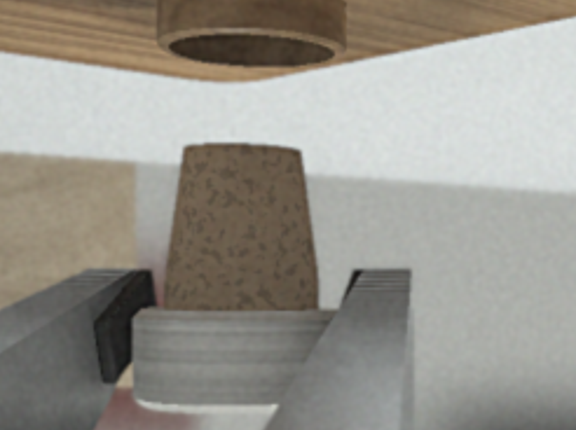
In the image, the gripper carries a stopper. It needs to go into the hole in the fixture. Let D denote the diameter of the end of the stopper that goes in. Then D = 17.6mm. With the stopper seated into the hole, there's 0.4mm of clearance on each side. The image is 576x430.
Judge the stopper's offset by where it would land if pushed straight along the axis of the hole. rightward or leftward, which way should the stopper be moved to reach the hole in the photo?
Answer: rightward
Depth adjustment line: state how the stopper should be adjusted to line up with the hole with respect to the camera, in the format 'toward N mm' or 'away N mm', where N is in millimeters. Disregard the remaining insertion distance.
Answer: toward 5 mm
